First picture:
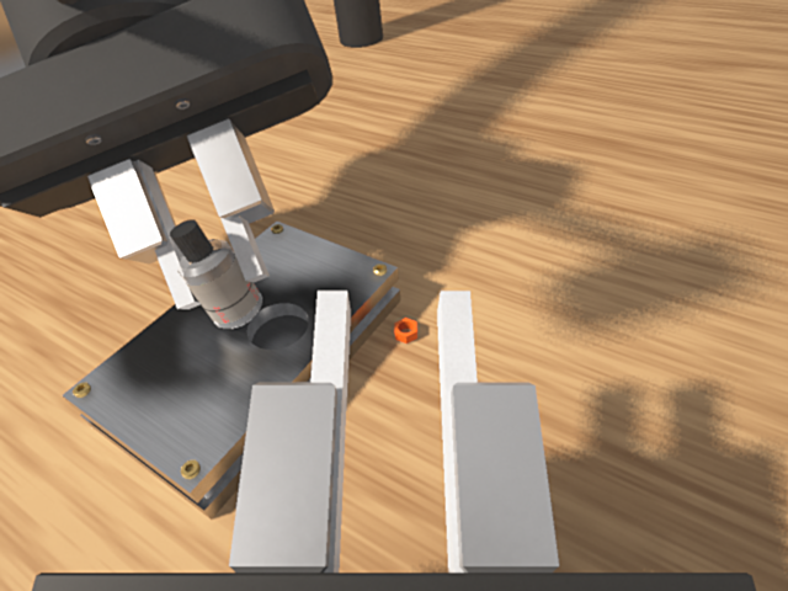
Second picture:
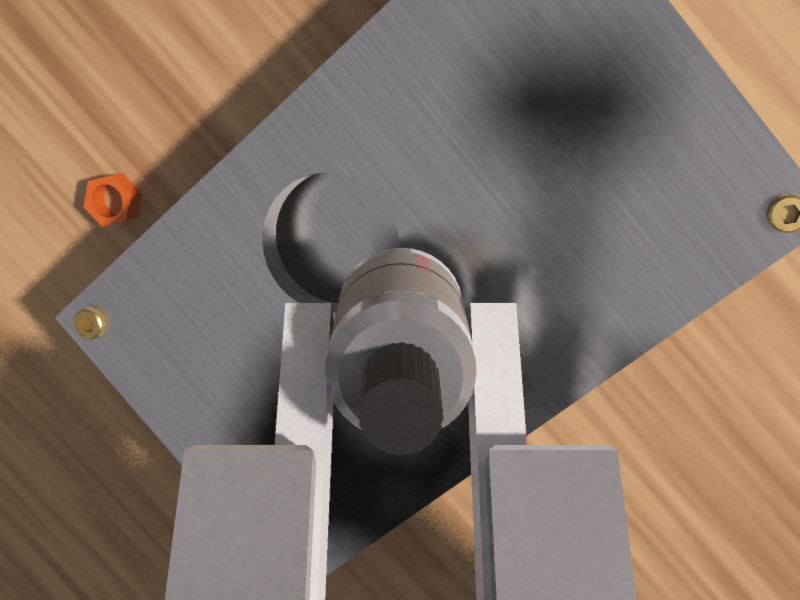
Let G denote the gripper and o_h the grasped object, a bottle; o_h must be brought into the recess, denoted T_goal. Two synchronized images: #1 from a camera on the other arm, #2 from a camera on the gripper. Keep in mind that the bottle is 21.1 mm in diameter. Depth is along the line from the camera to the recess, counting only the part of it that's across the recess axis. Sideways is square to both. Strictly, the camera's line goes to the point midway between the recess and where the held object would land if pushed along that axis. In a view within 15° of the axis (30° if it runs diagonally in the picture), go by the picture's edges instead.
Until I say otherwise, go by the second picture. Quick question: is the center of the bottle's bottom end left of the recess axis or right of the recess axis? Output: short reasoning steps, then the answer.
Leading end at [400, 303], recess at [329, 243]
Gap along the axis ≈ 3.4 mm
Pushed straight in, it lands at [404, 299]
Its miss has a component of 74.2 px right
Scale that way ≈ 5.5 px/mm
Offset = 74.2 / 5.5 = 13.5 mm
=> right
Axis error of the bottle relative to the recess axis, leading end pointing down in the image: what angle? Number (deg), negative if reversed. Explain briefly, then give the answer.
Leading end at [400, 303]
30 mm back along its center line: [400, 372]
If it were straight, that would be at [360, 351]
The difference has a component of 20.4 px down in the image
At about 6.89 px/mm, that's 20.4 / 6.89 = 3.0 mm
Its rear end leans asin(3.0 / 30) = 6° that way, so its leading end points up in the image
=> -6
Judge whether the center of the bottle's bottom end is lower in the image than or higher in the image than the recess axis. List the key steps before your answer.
Leading end at [400, 303], recess at [329, 243]
Gap along the axis ≈ 3.4 mm
Pushed straight in, it lands at [404, 299]
Its miss has a component of 53.1 px down in the image
Scale that way ≈ 5.54 px/mm
Offset = 53.1 / 5.54 = 9.6 mm
=> lower
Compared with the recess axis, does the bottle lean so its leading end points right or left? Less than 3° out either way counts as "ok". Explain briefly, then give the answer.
Leading end at [400, 303]
30 mm back along its center line: [400, 372]
If it were straight, that would be at [360, 351]
The difference has a component of 39.1 px right
At about 7.04 px/mm, that's 39.1 / 7.04 = 5.6 mm
Its rear end leans asin(5.6 / 30) = 11° that way, so its leading end points left
=> left
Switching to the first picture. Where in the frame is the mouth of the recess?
[278, 325]
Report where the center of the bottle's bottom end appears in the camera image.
[240, 312]
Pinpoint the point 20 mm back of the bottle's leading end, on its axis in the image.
[216, 276]
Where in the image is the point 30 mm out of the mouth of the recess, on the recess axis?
[258, 271]
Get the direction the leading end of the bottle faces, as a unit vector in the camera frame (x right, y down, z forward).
[0.28, 0.71, 0.65]
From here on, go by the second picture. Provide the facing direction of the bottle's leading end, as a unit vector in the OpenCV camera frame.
[0.00, -0.33, 0.94]
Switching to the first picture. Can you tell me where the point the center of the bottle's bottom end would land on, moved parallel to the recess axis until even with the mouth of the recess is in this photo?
[243, 317]
